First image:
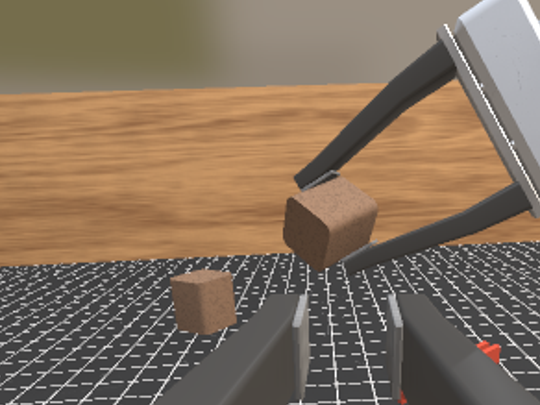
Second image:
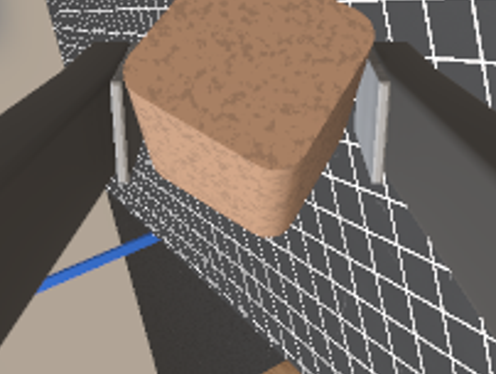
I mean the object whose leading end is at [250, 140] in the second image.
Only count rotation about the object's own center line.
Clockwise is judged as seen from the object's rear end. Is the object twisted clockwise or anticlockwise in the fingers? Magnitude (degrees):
Clockwise, 32 degrees
